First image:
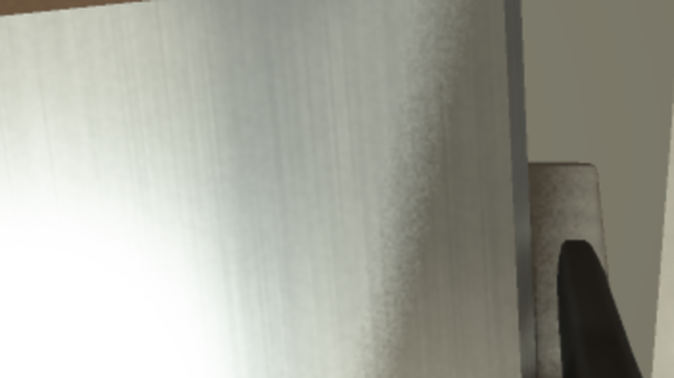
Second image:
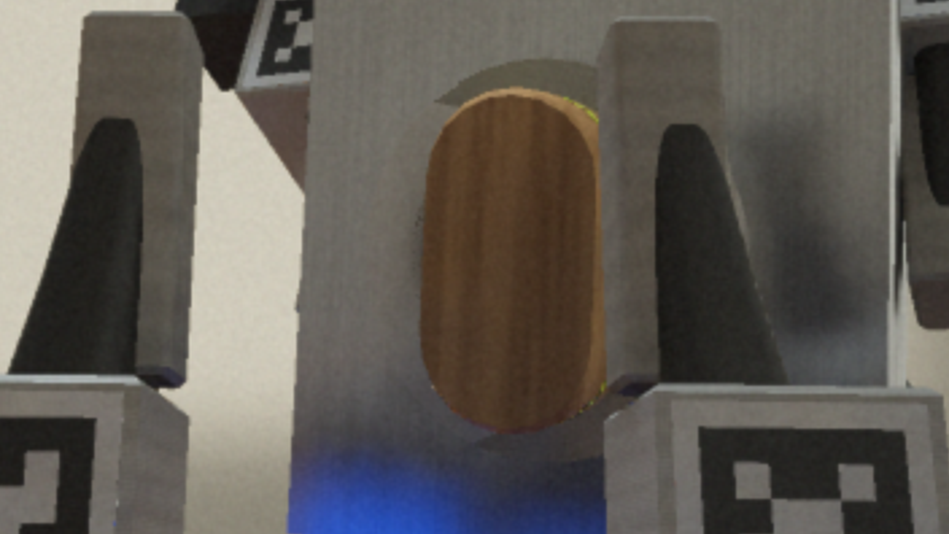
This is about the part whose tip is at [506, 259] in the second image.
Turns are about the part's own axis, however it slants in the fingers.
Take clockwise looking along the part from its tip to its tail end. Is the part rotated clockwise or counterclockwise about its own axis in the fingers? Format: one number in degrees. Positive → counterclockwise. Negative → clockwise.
-6
